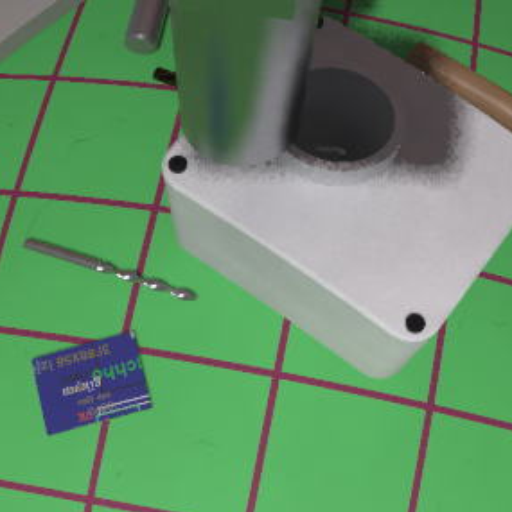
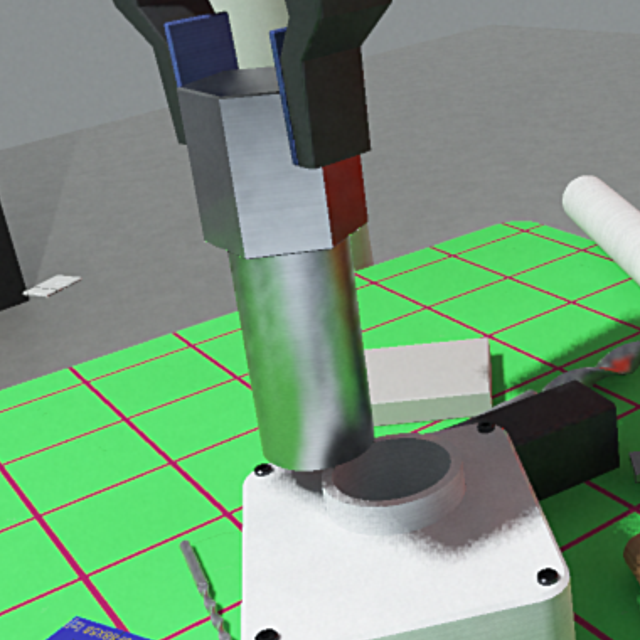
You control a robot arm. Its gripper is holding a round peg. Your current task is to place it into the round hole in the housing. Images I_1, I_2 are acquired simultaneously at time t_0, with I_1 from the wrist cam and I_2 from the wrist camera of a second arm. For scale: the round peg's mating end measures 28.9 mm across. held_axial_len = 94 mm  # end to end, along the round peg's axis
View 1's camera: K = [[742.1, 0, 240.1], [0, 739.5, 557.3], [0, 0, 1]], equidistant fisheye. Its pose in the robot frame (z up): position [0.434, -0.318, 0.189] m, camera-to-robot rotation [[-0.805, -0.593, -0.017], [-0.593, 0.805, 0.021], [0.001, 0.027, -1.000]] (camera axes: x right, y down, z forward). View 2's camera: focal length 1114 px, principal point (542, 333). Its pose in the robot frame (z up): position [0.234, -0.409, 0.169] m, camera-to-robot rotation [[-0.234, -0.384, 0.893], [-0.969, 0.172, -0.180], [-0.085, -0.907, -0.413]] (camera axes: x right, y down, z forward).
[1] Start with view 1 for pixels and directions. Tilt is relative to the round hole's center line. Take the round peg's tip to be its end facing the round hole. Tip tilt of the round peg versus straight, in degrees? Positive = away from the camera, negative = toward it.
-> -2°

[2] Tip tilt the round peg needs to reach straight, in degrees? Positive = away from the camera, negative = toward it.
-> +2°

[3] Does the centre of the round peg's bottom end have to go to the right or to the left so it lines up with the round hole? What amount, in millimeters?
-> 23.1 mm right

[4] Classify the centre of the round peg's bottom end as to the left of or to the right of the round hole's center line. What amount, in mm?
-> 23.1 mm left

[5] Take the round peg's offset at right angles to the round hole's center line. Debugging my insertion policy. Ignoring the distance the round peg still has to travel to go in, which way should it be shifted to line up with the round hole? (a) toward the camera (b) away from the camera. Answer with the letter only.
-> b

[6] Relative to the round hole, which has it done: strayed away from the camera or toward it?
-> toward
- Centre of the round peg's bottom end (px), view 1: (240, 117)
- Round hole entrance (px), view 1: (336, 112)
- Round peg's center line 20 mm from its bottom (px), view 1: (242, 69)
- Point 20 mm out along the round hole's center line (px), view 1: (346, 68)
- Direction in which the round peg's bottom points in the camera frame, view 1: [-0.02, 0.00, 1.00]
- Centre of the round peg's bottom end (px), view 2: (319, 441)
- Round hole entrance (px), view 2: (391, 467)
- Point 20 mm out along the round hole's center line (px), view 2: (380, 396)
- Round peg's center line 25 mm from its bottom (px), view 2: (305, 354)
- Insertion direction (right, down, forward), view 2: [0.08, 0.91, 0.41]
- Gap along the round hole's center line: 1.9 mm
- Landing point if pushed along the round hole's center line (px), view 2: (320, 448)
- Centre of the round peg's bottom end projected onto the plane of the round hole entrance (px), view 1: (240, 121)
